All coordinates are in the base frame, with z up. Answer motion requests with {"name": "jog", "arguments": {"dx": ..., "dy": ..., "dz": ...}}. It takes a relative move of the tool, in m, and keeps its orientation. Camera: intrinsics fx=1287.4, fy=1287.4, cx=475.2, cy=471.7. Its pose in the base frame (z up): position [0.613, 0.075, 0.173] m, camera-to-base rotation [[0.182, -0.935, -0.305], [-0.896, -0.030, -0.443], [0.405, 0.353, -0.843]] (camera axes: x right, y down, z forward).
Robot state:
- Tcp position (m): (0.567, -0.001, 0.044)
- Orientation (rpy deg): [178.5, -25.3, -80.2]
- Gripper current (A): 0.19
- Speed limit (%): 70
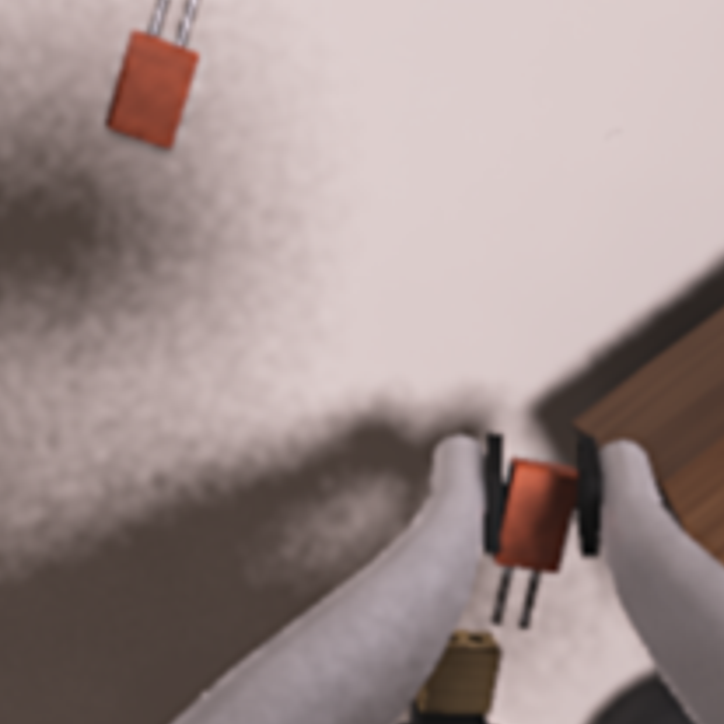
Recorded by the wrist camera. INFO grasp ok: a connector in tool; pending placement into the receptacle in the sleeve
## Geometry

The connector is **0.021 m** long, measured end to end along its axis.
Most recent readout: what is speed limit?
70%

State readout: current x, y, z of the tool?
(0.567, -0.001, 0.044)

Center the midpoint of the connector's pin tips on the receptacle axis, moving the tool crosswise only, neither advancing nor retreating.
{"name": "jog", "arguments": {"dx": 0.000, "dy": 0.004, "dz": -0.004}}

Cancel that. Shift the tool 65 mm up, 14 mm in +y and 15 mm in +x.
{"name": "jog", "arguments": {"dx": 0.015, "dy": 0.014, "dz": 0.065}}
